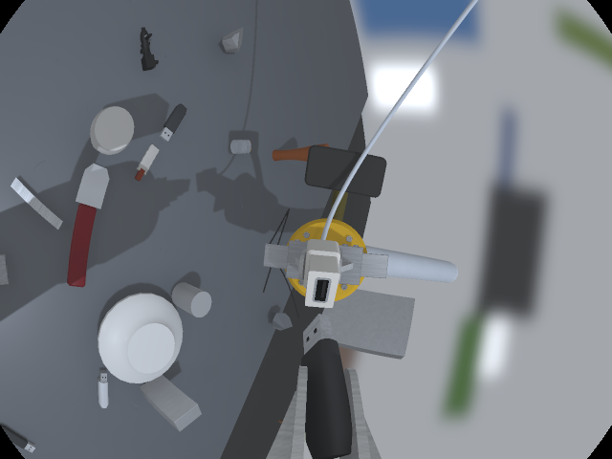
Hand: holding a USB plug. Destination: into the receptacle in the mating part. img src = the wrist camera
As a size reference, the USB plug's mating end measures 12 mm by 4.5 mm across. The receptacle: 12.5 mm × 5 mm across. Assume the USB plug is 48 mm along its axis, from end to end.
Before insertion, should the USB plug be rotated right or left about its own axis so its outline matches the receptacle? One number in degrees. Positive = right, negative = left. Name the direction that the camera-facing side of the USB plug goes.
-24
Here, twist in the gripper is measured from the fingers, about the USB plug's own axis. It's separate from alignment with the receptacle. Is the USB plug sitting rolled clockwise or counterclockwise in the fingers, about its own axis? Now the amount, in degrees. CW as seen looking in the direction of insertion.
Clockwise, 24°
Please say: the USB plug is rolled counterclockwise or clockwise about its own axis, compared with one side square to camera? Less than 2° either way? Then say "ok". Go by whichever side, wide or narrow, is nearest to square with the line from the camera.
Clockwise
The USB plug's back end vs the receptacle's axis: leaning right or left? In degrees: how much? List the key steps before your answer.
Tip at (315, 324)
30 mm back along its center line: (324, 400)
If it were straight, that would be at (313, 400)
The difference has a component of 10.8 px right
At about 3.59 px/mm, that's 10.8 / 3.59 = 3.0 mm
Its back end leans asin(3.0 / 30) = 6° that way, so its tip points left
Final answer: Right, 6°
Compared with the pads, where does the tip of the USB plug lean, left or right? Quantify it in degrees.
Left, 6°
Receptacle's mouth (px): (321, 290)
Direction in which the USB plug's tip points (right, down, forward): [-0.06, -0.43, 0.90]
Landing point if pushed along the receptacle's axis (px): (316, 288)
